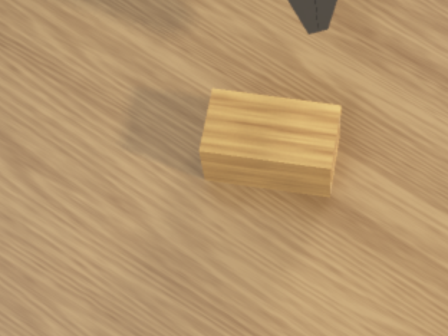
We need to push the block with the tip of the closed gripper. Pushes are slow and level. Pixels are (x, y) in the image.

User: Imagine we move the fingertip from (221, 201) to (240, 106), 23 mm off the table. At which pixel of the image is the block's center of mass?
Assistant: (271, 143)

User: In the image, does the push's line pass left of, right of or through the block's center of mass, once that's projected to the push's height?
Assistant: Left of it

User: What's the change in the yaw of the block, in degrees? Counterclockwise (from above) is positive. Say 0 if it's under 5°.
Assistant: -61
